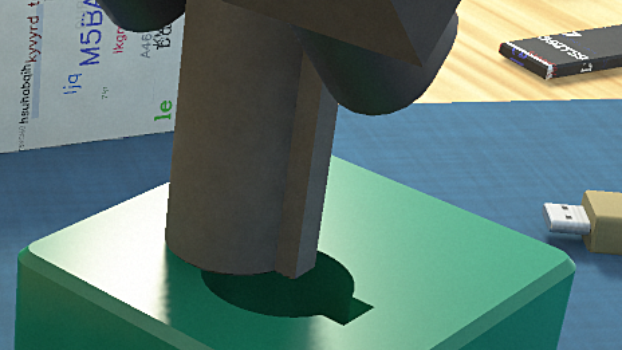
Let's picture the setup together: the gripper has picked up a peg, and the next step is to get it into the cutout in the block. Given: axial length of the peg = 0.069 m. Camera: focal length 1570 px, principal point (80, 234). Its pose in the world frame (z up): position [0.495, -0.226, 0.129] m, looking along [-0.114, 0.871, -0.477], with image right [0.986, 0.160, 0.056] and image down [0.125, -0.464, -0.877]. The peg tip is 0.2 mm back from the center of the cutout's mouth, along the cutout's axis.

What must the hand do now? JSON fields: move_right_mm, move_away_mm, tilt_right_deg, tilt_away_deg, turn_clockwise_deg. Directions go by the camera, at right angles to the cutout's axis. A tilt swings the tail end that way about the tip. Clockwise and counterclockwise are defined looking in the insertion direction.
{"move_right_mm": 6.5, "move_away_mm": -6.9, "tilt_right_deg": 0, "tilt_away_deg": 0, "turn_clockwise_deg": 3}
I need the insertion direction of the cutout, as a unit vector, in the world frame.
[0.00, 0.00, -1.00]
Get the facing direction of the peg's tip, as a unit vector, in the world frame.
[0.00, 0.00, -1.00]
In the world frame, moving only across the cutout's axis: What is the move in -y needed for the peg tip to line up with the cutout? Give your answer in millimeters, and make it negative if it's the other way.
7
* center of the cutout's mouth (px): (277, 276)
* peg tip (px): (230, 244)
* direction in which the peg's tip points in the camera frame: [-0.06, 0.88, 0.48]
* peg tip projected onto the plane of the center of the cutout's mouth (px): (230, 245)
